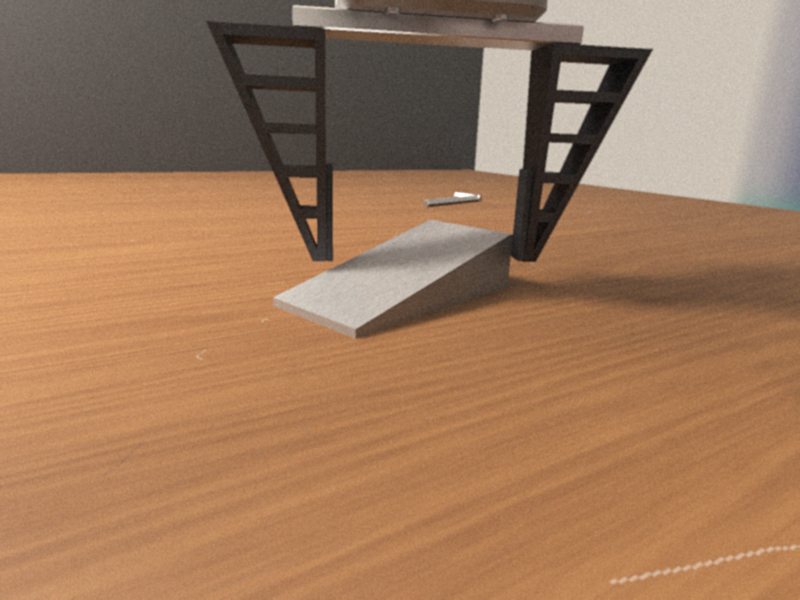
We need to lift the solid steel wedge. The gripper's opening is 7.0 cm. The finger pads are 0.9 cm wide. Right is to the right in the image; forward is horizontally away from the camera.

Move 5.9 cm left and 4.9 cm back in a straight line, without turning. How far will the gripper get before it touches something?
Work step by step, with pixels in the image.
Path of the gripper's tip: [425, 259] to [230, 290]
Height above the table: 1.2 cm to 1.2 cm
After 0.1 cm, a finger hits the solid steel wedge at [512, 234].
Answer: About 0.1 cm
